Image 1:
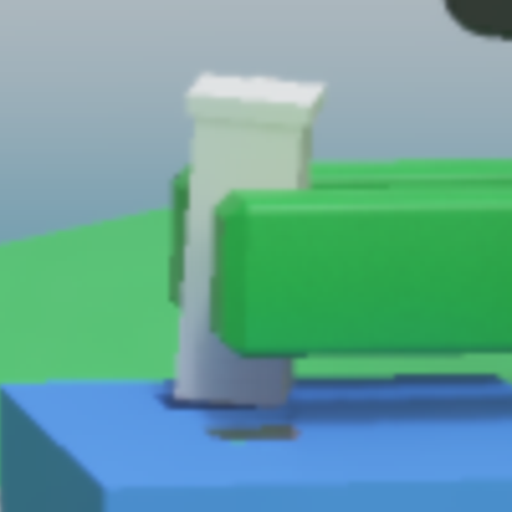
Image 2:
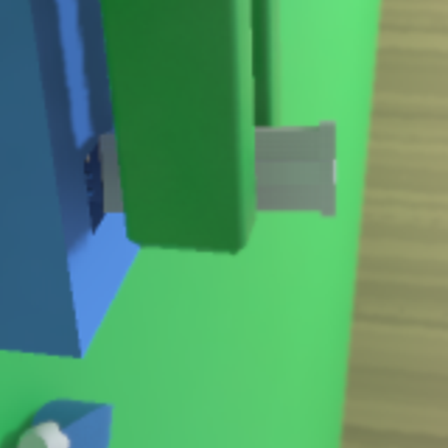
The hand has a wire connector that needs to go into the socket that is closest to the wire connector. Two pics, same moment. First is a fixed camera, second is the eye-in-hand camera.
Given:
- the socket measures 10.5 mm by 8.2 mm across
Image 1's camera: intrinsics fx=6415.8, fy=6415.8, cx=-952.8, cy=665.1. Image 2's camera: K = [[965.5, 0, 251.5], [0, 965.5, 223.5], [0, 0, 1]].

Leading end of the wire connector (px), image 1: [233, 394]
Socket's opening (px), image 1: [216, 401]
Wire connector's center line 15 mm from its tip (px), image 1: [245, 239]
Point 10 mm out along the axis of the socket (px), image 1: [218, 295]
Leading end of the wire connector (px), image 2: [107, 170]
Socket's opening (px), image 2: [98, 184]
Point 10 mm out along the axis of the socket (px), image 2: [174, 189]
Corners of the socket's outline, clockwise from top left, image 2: [104, 132], [112, 203], [92, 236], [83, 162]
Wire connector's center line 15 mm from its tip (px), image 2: [223, 168]
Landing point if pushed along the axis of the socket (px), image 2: [100, 169]
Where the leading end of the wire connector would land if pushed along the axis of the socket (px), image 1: [233, 403]
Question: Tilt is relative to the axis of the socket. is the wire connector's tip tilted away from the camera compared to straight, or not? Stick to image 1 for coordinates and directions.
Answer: yes
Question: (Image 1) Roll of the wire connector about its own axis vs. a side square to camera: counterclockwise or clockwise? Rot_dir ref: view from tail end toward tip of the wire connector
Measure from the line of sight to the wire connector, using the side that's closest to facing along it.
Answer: Clockwise
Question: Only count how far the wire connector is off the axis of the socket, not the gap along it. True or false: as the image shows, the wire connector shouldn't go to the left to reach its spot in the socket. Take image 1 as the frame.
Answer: False
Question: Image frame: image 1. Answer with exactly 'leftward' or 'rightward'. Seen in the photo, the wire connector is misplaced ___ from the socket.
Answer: rightward
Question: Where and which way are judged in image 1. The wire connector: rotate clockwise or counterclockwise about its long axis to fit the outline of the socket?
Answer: Counterclockwise
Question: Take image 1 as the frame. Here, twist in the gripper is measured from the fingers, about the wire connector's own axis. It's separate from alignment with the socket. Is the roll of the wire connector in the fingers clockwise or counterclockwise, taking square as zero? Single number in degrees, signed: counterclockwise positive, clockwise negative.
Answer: -21
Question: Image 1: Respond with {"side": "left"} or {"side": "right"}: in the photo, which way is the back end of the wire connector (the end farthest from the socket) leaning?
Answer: {"side": "right"}
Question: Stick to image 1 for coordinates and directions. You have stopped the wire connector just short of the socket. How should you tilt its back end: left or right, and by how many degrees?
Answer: Left, 3°
